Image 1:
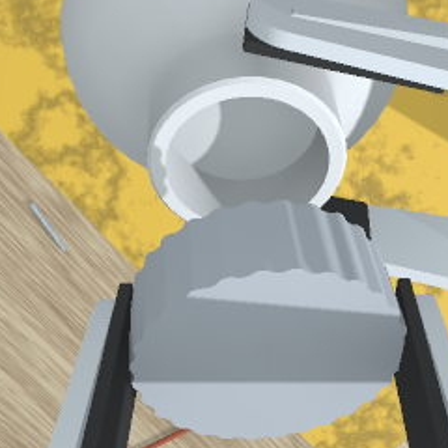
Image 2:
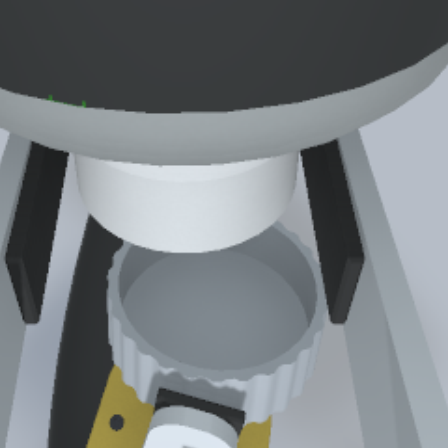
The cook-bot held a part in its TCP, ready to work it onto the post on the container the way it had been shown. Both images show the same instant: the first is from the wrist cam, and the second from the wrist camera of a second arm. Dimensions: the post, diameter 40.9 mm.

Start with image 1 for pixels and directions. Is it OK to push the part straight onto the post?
Not yet. Tilt the part's tail end 3° left and 2° farther from the camera, pivoting on its leading end. Shift the part 6.4 mm closer to the camera. Then slide it straight on.
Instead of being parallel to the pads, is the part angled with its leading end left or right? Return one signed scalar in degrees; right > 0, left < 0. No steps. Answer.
-6
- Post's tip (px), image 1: (247, 167)
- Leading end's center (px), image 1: (260, 298)
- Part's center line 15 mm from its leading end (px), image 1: (270, 365)
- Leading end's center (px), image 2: (217, 279)
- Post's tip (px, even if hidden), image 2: (186, 170)
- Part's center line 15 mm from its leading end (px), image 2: (213, 325)
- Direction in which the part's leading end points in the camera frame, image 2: [0.04, -0.86, -0.51]
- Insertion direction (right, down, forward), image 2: [-0.01, -0.84, -0.54]
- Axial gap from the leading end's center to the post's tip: 29.6 mm
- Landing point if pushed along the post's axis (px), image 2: (219, 176)
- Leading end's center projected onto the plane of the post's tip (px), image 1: (250, 191)
